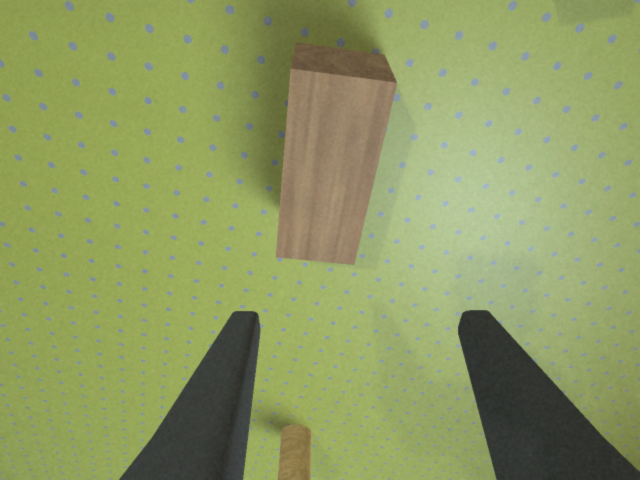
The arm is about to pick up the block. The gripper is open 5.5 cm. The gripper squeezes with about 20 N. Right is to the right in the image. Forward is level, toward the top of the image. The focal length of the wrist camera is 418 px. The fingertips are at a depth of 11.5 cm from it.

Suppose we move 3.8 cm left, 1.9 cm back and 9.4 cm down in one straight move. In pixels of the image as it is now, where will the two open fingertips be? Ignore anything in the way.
(207, 198) and (321, 197)

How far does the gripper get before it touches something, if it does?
About 9.7 cm

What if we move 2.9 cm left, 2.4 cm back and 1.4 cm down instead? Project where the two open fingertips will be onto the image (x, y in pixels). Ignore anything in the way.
(184, 336) and (348, 335)

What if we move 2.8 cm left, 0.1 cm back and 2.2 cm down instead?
(179, 271) and (352, 270)

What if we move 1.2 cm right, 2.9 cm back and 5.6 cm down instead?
(308, 266) and (439, 265)

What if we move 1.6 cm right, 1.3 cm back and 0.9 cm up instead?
(317, 378) and (516, 378)
